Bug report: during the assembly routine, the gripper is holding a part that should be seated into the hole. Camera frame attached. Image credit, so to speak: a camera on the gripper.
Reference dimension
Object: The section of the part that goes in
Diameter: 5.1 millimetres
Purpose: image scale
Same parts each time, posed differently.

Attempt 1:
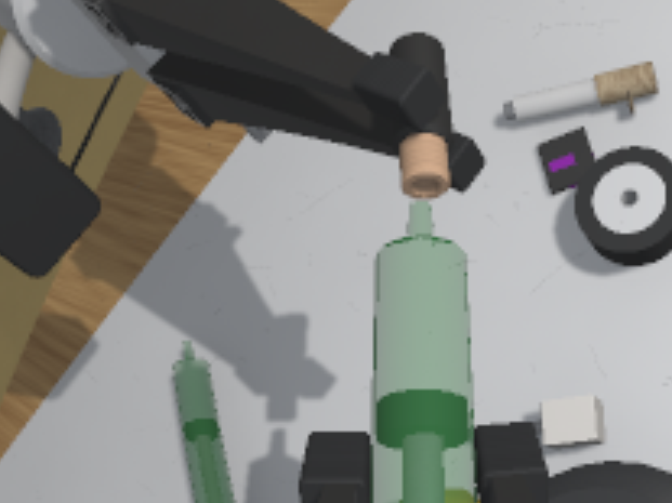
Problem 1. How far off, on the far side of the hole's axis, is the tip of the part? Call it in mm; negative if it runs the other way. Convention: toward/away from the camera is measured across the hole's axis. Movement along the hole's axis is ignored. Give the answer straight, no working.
2.8
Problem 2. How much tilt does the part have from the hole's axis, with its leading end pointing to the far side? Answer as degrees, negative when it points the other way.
-1
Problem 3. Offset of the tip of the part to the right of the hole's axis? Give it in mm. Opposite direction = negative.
-1.2
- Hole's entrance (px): (425, 186)

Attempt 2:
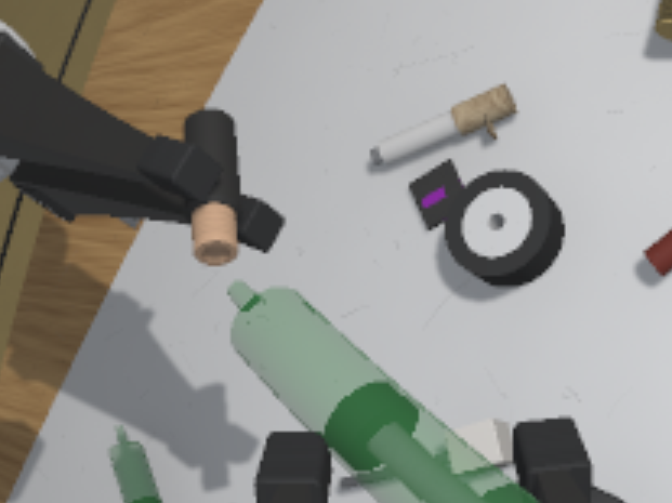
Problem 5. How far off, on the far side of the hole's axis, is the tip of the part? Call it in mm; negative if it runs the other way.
1.2
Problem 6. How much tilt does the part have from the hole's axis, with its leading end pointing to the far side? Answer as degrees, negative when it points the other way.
16
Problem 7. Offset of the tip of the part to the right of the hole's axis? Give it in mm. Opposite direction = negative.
3.4
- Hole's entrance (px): (215, 253)
